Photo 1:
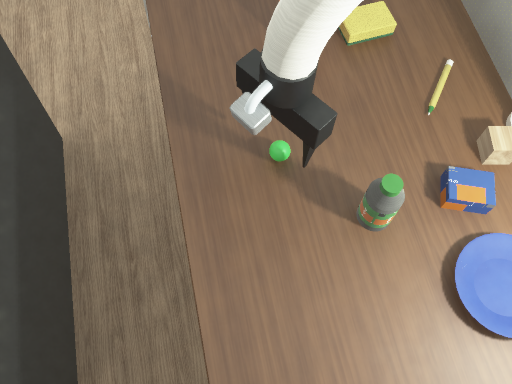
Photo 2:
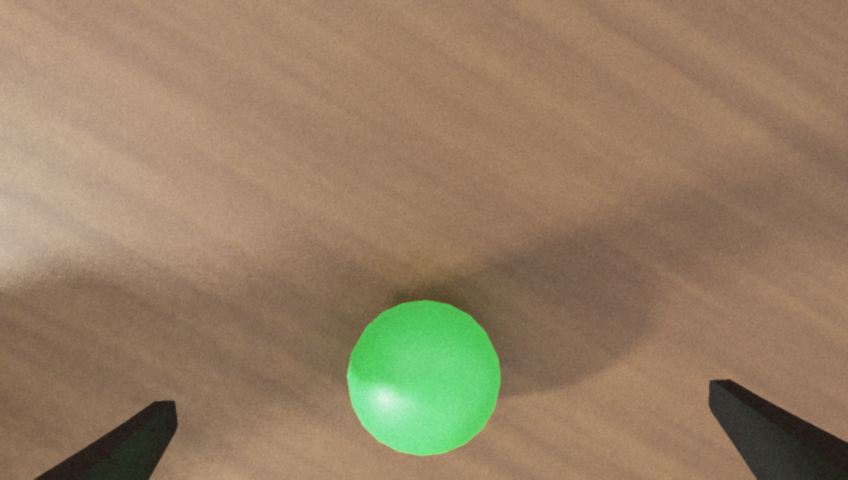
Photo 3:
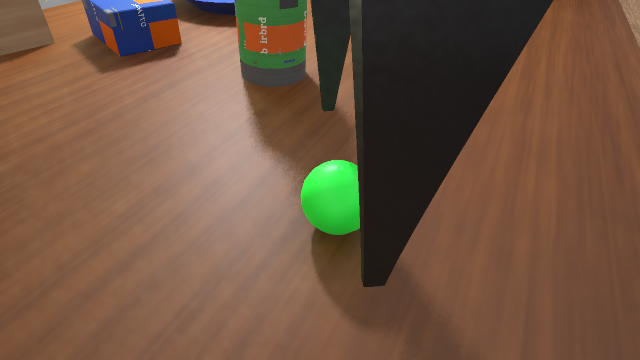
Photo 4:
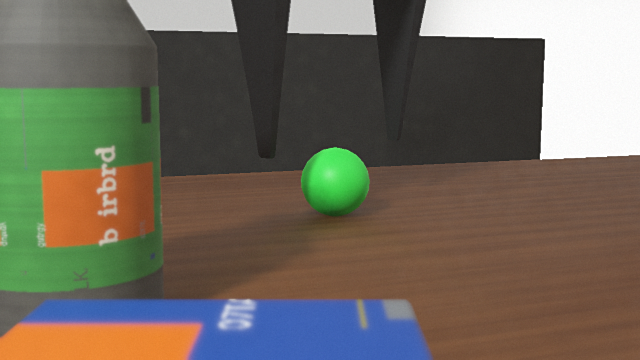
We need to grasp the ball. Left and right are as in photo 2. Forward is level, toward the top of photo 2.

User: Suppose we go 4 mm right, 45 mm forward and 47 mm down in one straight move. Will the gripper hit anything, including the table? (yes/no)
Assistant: yes
